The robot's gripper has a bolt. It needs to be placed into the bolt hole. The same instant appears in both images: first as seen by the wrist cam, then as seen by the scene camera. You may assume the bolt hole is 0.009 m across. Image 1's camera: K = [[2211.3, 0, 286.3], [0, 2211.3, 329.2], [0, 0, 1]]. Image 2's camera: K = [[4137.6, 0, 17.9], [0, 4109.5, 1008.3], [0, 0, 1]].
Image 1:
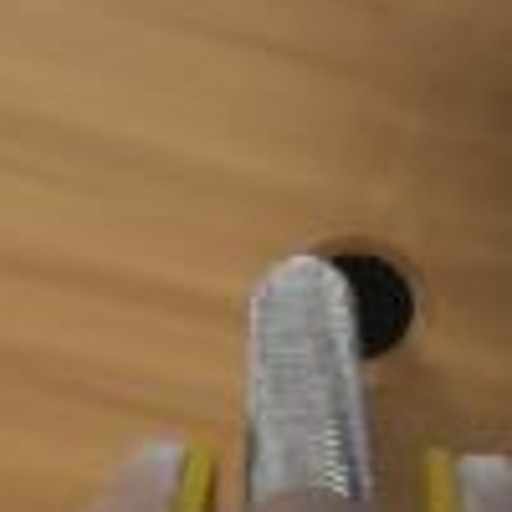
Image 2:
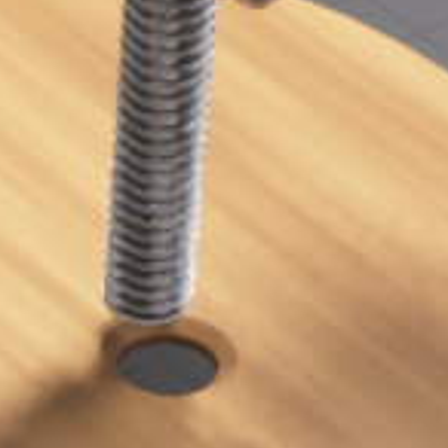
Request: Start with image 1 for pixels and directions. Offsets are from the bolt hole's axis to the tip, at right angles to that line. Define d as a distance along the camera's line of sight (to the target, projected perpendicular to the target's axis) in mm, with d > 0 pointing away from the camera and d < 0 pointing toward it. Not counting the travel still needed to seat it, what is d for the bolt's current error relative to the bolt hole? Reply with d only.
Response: -1.3

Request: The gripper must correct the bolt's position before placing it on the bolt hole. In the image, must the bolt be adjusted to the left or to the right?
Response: To the right

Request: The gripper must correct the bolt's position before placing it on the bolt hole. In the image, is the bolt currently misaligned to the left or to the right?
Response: To the left

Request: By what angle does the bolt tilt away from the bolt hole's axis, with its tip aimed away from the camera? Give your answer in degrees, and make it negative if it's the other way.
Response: -3

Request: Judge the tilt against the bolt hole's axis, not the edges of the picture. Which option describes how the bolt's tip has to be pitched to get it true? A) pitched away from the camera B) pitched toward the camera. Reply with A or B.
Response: A

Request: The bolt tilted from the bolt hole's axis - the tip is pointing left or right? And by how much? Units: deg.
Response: Left, 3°
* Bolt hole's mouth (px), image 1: (355, 313)
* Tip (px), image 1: (303, 304)
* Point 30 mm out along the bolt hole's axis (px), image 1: (348, 452)
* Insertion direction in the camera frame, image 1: [0.04, -0.30, 0.95]
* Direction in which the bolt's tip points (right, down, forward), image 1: [0.00, -0.35, 0.94]
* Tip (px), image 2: (146, 300)
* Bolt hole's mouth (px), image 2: (168, 355)
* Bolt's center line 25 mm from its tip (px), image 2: (165, 67)
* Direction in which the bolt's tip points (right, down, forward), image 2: [-0.04, 0.65, 0.76]
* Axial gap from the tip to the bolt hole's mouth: 3.1 mm
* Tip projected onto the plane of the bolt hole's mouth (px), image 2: (144, 329)
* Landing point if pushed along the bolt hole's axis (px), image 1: (304, 292)
